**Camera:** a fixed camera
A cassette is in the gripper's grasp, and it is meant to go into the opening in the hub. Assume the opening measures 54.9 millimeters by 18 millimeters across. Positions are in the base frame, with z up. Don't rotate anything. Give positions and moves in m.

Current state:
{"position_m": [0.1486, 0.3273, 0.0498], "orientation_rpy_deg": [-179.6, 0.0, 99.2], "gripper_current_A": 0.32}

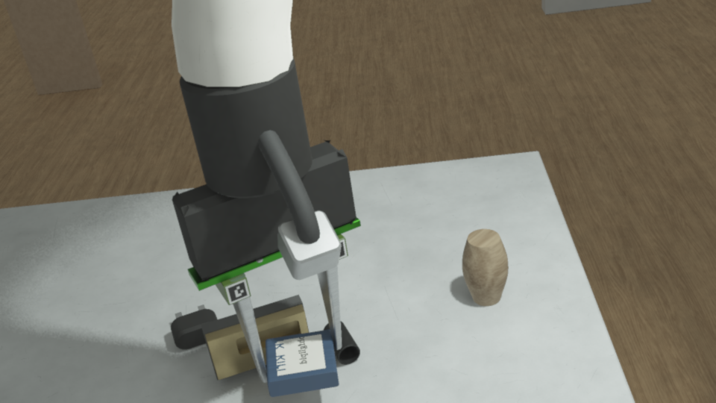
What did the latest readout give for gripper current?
0.32 A
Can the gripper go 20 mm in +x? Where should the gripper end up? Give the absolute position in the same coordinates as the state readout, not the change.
[0.1686, 0.3273, 0.0498]
